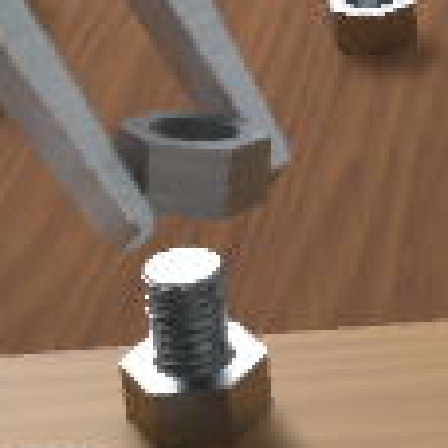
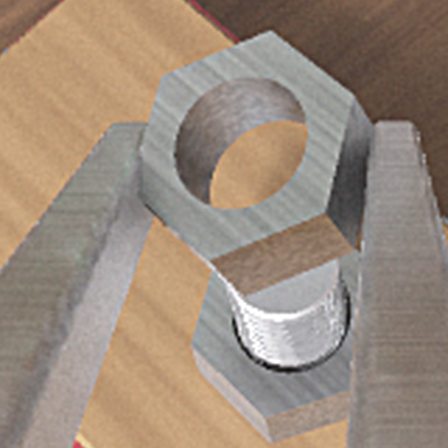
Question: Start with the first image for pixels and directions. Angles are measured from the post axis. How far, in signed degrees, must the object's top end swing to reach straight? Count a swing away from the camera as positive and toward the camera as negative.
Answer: -8°
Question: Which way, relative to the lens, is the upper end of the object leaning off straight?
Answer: Away from the lens
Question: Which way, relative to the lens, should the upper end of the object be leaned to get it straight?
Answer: Toward the lens
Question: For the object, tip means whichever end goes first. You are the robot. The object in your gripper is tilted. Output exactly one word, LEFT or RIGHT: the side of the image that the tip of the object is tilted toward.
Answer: LEFT
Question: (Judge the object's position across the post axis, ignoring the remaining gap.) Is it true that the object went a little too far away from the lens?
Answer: No
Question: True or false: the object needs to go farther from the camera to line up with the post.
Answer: True
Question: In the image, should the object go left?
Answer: Yes
